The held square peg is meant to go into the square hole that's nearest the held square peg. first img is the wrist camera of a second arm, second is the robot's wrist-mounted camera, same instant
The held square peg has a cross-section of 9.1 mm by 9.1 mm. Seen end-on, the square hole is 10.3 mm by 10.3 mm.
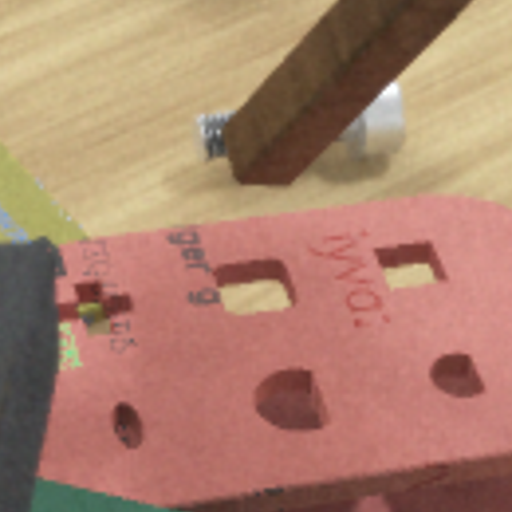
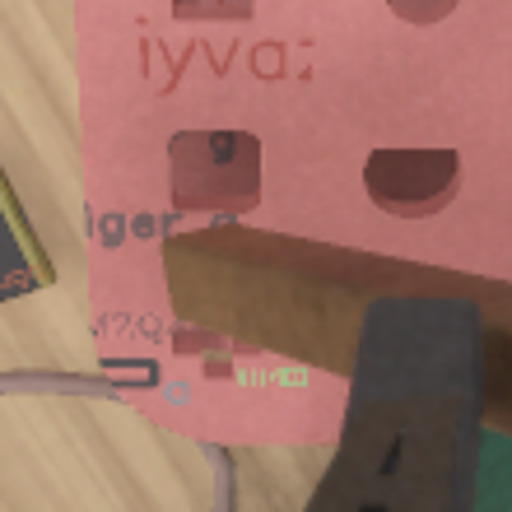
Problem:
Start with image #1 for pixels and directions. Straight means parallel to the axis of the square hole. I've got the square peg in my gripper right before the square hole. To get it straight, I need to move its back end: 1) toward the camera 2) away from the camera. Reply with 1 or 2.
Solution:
2
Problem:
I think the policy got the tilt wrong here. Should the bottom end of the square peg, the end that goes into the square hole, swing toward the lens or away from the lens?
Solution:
toward
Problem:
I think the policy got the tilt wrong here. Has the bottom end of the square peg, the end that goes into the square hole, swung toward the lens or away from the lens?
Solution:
away
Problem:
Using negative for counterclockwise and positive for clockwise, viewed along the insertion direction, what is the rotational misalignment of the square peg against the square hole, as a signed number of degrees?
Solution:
-6°
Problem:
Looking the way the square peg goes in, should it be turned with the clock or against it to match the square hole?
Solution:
With it
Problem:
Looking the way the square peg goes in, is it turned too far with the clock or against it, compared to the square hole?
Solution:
Against it
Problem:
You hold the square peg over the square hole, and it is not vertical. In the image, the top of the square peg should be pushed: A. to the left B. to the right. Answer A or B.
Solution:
A
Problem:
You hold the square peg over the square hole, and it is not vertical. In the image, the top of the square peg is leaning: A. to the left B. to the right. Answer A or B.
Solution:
B
